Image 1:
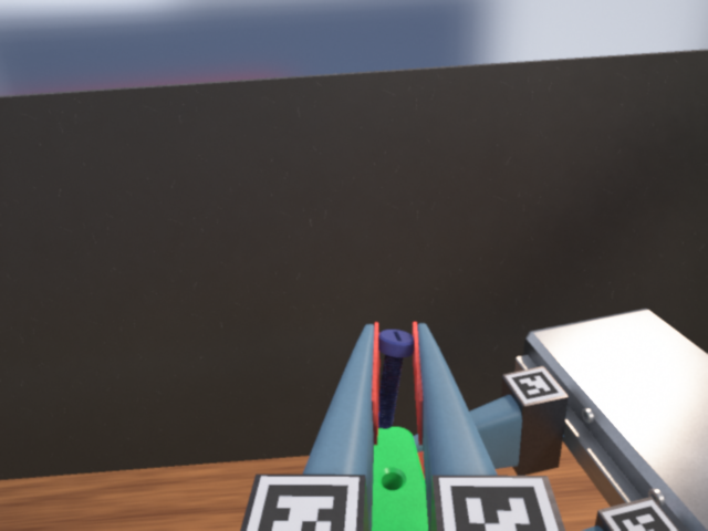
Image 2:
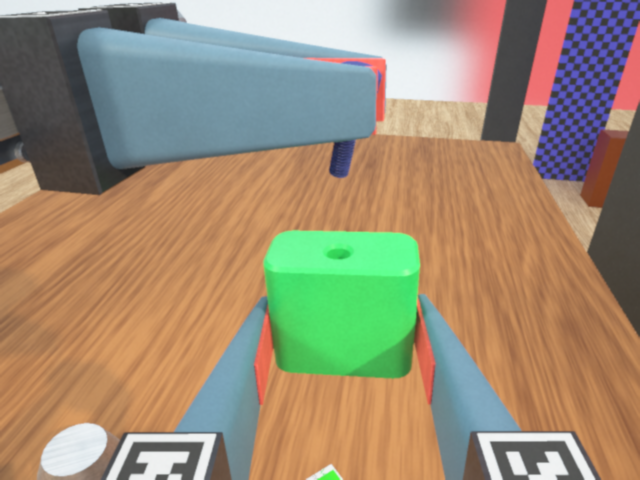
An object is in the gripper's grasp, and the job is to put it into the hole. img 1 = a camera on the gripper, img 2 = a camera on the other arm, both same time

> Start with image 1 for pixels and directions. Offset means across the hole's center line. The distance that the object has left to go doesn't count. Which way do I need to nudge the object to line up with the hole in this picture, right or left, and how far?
Right, 2 mm

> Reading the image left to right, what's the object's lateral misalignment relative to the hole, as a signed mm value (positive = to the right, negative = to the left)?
-2 mm

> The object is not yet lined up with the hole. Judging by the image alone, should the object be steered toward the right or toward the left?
Toward the right

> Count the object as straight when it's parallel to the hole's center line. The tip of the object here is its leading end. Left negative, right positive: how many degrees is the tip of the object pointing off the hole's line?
-9.9°

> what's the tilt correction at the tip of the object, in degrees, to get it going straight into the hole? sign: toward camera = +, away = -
-13.7°

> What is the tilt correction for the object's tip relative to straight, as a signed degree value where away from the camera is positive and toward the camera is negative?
+13.7°
